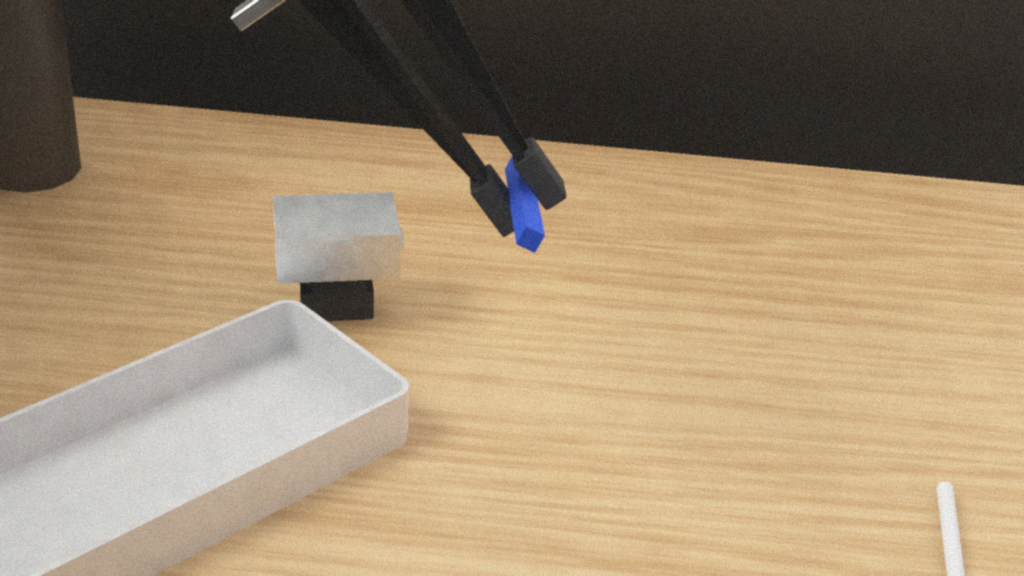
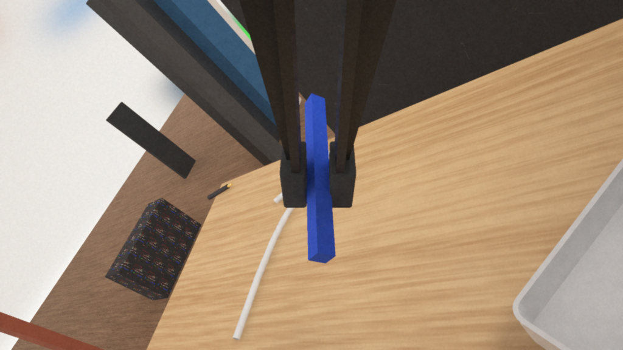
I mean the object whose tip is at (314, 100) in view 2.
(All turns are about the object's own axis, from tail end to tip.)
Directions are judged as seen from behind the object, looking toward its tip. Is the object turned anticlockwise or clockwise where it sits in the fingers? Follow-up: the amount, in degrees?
28 degrees clockwise

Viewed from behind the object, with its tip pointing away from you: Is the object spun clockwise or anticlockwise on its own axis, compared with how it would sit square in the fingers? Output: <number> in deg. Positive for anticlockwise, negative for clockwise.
-28

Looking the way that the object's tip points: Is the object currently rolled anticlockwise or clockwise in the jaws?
Clockwise

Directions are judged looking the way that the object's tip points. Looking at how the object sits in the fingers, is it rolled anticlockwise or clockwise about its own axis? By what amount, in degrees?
28 degrees clockwise
